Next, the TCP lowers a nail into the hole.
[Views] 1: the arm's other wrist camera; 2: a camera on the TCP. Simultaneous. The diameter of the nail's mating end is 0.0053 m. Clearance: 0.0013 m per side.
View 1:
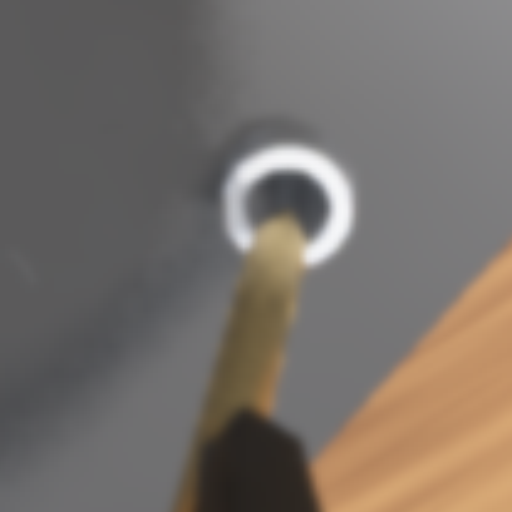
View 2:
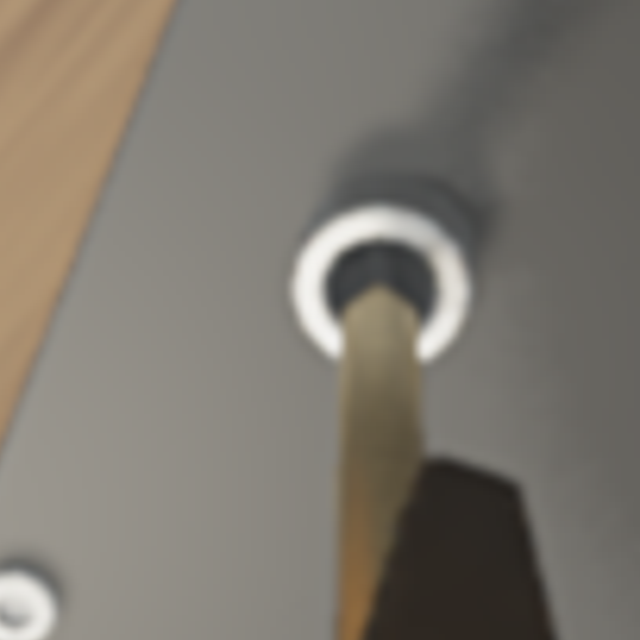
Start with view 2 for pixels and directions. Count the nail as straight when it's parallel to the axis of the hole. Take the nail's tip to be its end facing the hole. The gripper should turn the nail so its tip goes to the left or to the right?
So the tip goes to the right.
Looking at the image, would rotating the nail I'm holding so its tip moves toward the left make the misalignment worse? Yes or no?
Yes
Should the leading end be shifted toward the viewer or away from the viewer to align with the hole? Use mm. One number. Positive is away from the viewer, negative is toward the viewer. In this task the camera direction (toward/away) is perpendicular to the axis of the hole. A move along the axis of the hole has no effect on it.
0.2
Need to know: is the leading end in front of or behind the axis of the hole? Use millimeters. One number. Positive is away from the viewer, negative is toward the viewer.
-0.2
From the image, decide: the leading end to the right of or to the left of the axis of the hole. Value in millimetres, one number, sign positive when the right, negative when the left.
-0.1
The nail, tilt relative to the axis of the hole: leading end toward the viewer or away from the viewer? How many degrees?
Away, 4°
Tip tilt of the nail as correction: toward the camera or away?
As correction, the tip should be tilted 4° toward the camera.
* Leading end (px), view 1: (287, 213)
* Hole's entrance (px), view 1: (287, 209)
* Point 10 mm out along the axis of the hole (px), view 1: (285, 252)
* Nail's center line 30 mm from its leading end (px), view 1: (247, 367)
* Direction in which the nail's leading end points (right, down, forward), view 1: [0.14, -0.34, 0.93]
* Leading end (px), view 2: (379, 290)
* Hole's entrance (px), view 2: (380, 292)
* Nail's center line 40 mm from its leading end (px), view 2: (383, 542)
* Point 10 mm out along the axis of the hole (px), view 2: (369, 354)
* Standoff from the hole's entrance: 0.2 mm
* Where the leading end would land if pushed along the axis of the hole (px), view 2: (379, 289)
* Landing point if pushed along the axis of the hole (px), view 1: (287, 212)
